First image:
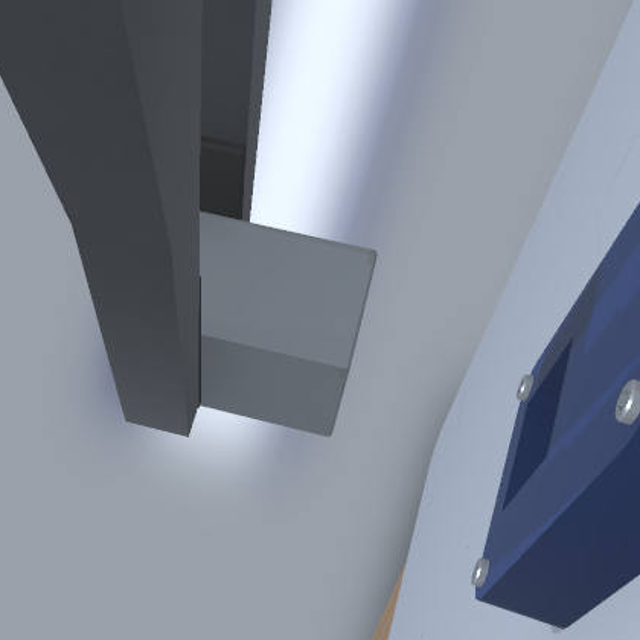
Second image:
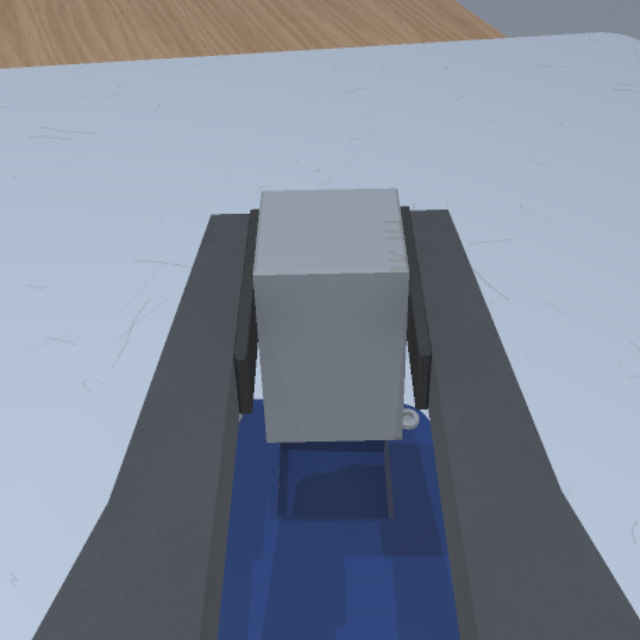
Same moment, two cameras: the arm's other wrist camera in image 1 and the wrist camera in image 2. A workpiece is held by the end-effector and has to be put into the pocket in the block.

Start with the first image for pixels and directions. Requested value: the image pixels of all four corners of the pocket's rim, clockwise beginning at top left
x=573, y=335, x=546, y=456, x=501, y=512, x=527, y=403

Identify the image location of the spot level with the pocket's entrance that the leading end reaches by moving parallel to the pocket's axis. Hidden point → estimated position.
x=555, y=409

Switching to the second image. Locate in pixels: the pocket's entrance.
x=335, y=469

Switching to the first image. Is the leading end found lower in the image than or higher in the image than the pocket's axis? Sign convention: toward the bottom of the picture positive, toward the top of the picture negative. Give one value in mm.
-3.8

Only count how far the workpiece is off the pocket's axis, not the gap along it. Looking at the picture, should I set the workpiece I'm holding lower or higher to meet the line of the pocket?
lower

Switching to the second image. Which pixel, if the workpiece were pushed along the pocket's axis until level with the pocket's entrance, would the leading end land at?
x=323, y=512

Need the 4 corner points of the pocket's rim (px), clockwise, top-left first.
x=281, y=425, x=387, y=428, x=394, y=518, x=276, y=515

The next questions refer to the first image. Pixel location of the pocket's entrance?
x=536, y=427

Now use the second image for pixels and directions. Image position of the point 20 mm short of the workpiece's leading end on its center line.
x=331, y=310

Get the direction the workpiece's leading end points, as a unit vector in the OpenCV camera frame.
[0.01, 0.83, 0.56]

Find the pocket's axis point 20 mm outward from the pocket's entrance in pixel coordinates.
x=341, y=405

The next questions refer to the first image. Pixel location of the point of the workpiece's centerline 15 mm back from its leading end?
x=268, y=327

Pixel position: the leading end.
x=354, y=347

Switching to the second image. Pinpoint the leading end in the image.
x=333, y=394

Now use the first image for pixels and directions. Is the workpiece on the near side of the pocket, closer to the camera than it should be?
Yes

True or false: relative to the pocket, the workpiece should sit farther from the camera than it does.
True

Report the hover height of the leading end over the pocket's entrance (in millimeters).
34.6

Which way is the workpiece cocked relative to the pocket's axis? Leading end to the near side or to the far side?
far side

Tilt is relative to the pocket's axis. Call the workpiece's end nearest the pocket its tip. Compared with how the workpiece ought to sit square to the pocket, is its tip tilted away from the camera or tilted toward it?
Away from the camera

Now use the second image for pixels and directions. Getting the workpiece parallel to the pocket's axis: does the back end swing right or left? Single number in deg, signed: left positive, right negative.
-4
